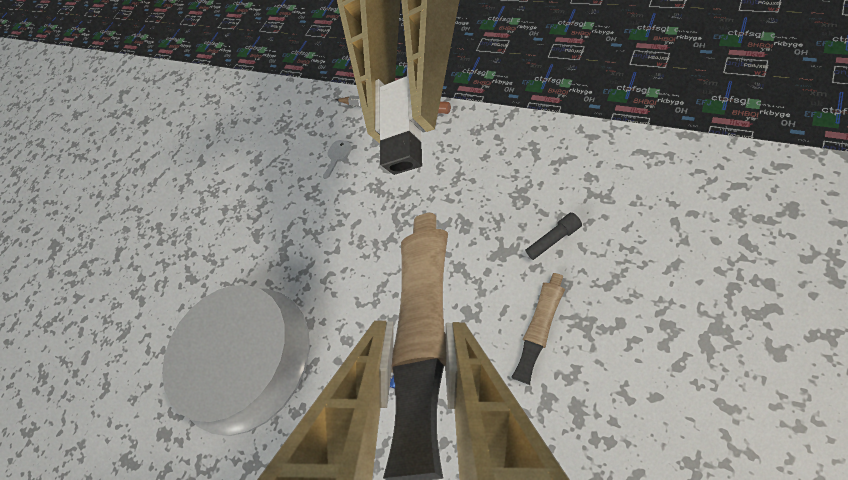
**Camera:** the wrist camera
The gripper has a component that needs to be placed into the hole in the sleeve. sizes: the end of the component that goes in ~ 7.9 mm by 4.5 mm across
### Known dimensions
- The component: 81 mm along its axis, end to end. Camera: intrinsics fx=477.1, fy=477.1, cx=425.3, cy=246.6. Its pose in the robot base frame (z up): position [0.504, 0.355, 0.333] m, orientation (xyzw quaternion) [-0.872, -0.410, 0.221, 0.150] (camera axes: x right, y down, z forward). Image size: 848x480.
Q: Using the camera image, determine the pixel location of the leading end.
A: (425, 218)

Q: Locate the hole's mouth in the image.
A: (401, 166)

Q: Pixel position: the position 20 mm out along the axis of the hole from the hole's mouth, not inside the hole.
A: (402, 218)

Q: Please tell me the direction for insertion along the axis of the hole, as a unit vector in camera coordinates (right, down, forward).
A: [-0.03, -0.94, 0.33]

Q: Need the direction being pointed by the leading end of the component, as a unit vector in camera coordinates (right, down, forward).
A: [0.03, -0.75, 0.66]

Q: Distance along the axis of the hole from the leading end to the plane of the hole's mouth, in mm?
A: 22.7 mm

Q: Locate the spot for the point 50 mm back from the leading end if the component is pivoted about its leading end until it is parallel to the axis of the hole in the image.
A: (430, 373)

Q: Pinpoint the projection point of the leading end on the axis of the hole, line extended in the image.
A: (402, 225)

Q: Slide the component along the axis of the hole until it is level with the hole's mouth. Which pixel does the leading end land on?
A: (422, 157)

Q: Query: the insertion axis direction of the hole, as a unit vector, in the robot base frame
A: [-0.80, 0.58, 0.15]

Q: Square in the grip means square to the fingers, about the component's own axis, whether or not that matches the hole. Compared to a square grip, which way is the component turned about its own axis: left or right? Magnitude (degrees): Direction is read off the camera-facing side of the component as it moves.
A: left, 27°

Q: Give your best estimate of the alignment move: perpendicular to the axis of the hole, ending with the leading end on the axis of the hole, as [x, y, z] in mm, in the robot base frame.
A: [-5.7, -7.0, -3.4]

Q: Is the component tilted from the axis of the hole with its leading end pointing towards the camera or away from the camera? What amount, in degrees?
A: away, 22°

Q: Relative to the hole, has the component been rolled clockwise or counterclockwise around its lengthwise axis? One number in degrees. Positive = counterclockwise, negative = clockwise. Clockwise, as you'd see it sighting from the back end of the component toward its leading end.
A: -3

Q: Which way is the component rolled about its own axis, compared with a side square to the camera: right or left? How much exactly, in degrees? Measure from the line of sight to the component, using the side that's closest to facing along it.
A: left, 27°

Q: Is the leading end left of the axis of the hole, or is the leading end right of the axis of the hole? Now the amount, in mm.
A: right, 7.7 mm

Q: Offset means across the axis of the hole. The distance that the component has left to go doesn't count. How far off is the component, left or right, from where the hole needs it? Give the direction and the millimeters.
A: 7.7 mm right

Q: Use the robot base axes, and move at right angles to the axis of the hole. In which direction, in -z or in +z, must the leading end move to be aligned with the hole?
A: -z

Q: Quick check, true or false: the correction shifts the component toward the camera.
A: False

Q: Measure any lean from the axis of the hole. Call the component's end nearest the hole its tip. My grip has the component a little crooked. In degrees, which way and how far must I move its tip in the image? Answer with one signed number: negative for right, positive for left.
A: 4°

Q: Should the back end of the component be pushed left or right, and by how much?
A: Right, 4°

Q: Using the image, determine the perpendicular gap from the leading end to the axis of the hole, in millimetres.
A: 9.6 mm
